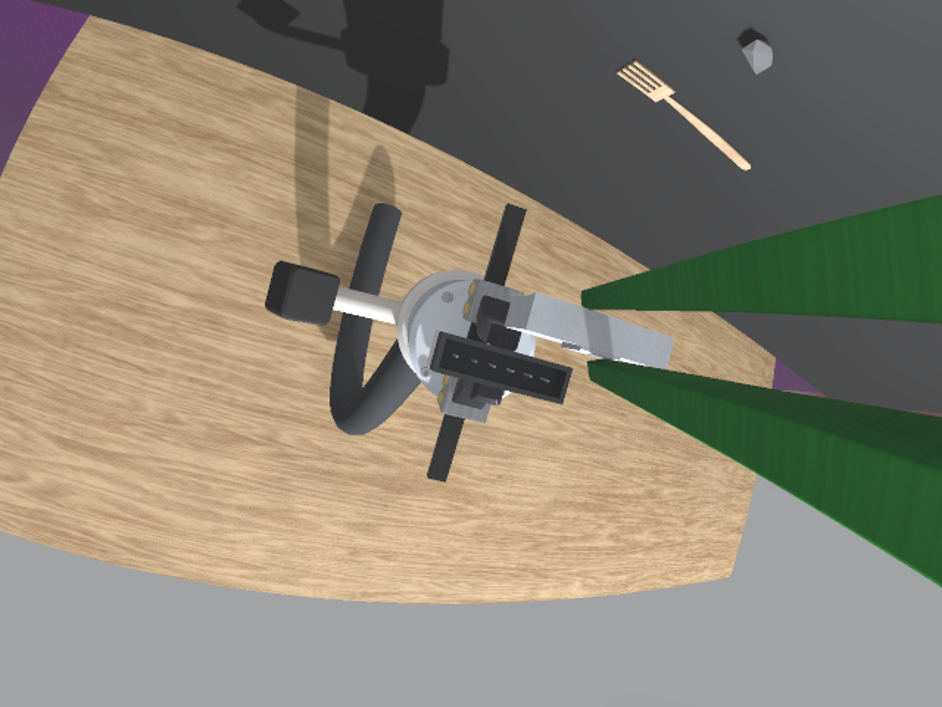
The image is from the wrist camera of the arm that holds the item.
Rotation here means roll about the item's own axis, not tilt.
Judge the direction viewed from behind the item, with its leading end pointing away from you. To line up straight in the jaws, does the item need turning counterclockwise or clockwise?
Counterclockwise
